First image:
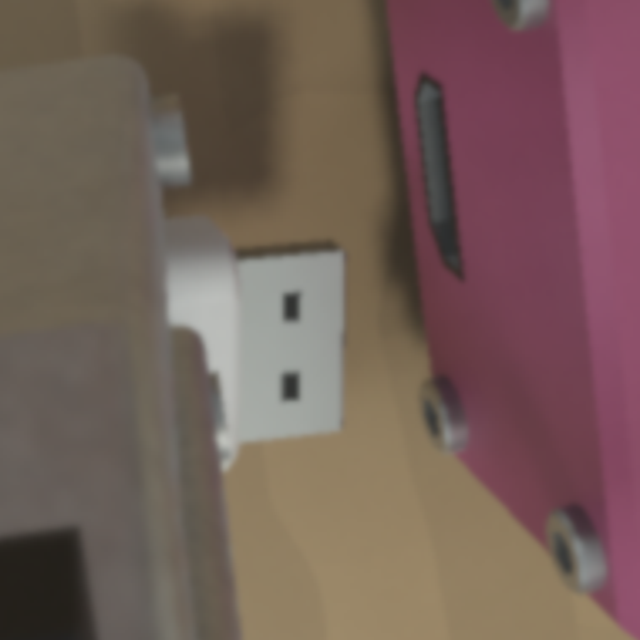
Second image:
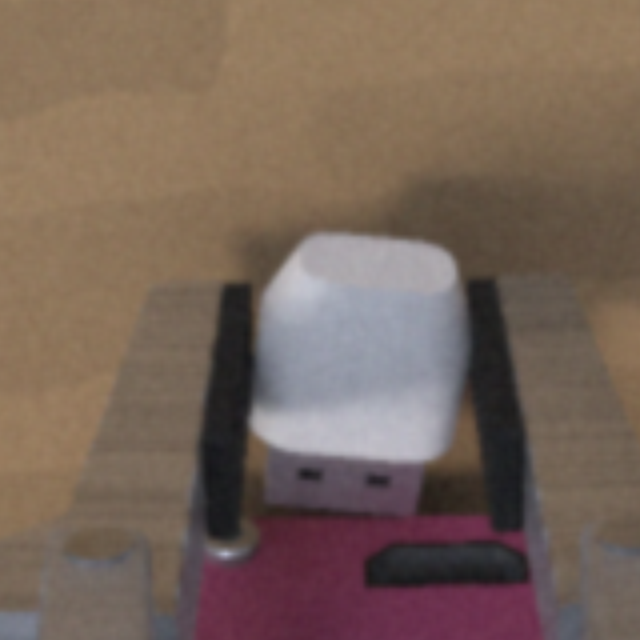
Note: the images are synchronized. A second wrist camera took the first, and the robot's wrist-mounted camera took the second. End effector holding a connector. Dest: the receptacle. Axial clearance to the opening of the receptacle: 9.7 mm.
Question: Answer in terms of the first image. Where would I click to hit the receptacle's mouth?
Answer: [437, 172]
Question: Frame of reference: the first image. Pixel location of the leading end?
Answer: [335, 330]
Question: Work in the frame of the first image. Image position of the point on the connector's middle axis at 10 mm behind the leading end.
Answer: [207, 343]
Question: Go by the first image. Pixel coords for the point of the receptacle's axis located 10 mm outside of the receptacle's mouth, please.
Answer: [313, 202]
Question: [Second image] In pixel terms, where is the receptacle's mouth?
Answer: [446, 563]
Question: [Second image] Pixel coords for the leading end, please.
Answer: [338, 495]
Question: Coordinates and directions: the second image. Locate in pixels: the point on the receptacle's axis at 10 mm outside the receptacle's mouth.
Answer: [447, 487]
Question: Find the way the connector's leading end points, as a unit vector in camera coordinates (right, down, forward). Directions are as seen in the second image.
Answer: [-0.15, 0.88, 0.44]
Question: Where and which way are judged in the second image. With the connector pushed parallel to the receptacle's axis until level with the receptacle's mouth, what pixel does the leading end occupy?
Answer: [340, 569]
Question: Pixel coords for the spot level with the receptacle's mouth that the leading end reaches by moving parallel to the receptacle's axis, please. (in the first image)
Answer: [454, 299]
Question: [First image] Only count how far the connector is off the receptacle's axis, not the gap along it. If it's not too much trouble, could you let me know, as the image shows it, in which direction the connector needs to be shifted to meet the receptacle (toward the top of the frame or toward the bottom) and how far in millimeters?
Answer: Toward the top of the frame, 9.5 mm
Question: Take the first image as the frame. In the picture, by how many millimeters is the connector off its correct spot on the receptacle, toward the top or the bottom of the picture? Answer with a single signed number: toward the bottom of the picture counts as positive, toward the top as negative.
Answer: +9.5 mm
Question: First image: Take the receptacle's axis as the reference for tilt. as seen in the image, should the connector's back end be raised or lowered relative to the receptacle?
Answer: it should be lowered.
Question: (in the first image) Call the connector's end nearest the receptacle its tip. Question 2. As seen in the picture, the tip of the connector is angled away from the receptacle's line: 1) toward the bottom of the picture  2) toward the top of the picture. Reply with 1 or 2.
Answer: 1
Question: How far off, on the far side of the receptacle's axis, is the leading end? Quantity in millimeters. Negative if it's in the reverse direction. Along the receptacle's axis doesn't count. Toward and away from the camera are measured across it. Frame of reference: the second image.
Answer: -0.6
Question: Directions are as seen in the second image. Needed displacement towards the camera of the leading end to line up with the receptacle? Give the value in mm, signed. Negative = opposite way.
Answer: -0.6
